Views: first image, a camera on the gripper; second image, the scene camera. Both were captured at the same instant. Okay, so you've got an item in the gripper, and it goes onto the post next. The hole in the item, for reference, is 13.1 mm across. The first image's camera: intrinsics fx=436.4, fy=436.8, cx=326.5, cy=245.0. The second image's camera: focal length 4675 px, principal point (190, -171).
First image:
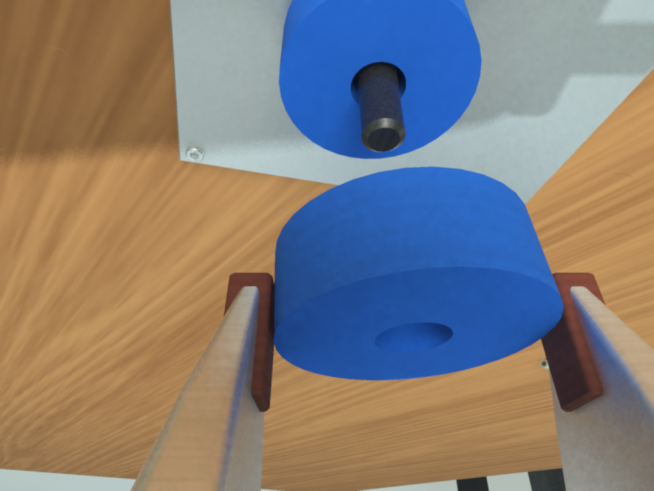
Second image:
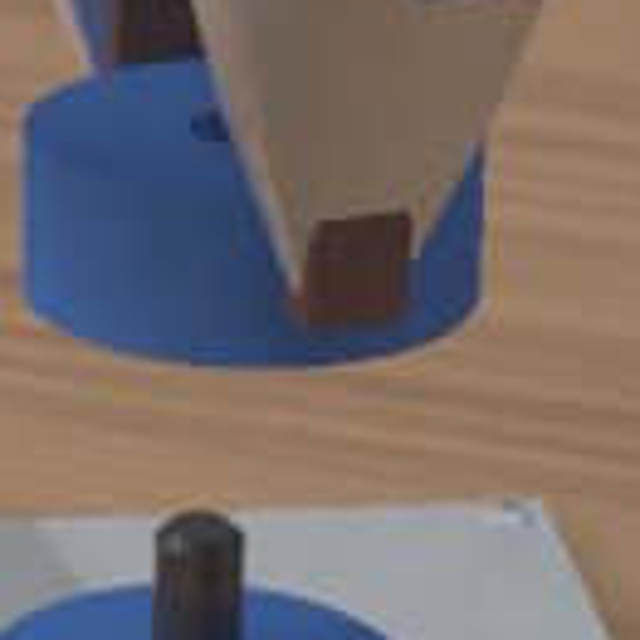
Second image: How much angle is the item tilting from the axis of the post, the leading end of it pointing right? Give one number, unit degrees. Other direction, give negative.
1
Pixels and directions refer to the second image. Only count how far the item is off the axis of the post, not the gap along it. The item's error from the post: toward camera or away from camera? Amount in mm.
Away from camera, 3 mm.
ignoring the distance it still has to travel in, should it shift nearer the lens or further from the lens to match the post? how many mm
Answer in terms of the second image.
nearer the lens, 3 mm
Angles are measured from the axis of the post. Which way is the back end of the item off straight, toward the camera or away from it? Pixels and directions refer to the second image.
Away from the camera, by 3°.
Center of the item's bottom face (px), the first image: (398, 252)
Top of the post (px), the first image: (383, 140)
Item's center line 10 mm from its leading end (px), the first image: (406, 299)
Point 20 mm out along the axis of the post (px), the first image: (391, 213)
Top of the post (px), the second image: (200, 525)
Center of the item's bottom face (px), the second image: (250, 288)
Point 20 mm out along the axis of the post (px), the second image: (206, 346)
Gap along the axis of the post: 25 mm
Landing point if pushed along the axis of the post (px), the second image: (242, 512)
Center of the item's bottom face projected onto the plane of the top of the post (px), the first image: (388, 158)
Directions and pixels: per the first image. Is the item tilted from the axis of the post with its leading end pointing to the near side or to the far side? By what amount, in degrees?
1 deg to the near side
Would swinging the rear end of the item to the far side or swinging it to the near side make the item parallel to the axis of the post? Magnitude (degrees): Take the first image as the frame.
1 deg to the near side
